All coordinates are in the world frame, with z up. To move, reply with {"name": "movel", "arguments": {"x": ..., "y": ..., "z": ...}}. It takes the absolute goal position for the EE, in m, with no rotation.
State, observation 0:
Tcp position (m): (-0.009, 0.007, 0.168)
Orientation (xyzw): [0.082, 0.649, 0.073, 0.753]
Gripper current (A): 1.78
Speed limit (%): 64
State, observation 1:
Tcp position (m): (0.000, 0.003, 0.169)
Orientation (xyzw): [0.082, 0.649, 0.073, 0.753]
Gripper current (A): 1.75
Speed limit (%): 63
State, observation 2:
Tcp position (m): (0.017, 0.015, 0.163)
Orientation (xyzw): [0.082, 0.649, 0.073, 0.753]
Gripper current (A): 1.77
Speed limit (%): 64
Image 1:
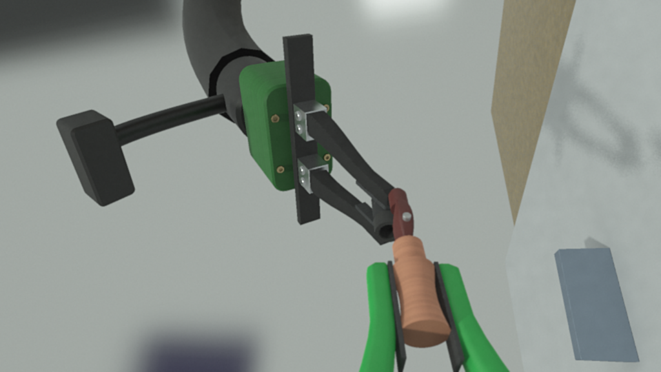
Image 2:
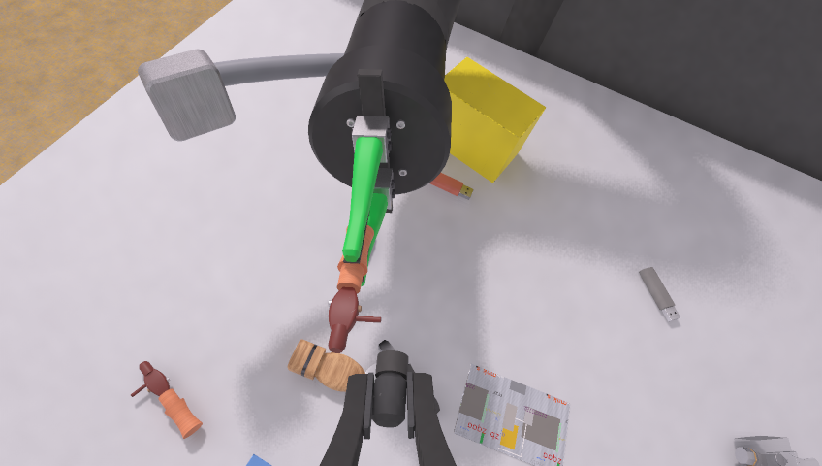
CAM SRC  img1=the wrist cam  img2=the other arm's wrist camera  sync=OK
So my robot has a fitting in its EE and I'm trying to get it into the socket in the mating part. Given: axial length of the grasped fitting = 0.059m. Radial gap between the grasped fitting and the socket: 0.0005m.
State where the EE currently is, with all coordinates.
(0.017, 0.015, 0.163)
